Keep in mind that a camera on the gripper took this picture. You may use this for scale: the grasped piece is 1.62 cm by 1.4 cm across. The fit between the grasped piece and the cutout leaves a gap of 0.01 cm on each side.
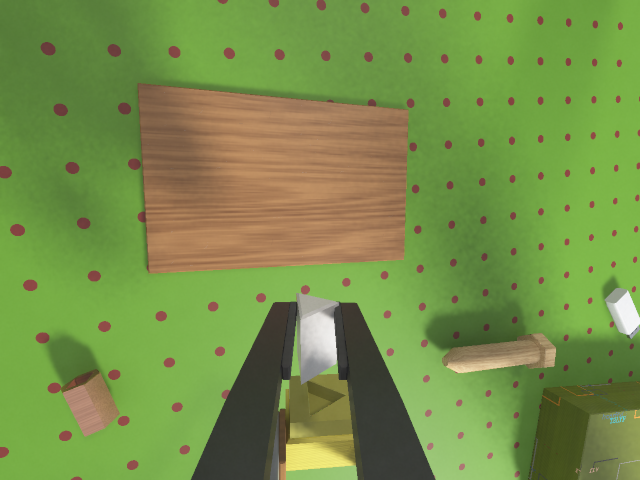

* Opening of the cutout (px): (321, 395)
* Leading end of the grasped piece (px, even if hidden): (311, 367)
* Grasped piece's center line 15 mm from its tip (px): (311, 334)
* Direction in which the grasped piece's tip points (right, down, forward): [-0.01, 0.93, 0.38]
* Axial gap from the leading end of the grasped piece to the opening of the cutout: 13.9 mm
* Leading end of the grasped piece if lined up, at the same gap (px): (322, 367)
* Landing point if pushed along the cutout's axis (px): (310, 395)
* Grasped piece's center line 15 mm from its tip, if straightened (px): (313, 334)

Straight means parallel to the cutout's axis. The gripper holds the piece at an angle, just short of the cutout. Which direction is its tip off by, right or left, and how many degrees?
Right, 2 degrees

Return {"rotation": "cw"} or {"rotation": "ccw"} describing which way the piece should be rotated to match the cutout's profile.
{"rotation": "cw"}
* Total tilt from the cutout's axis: 2 deg
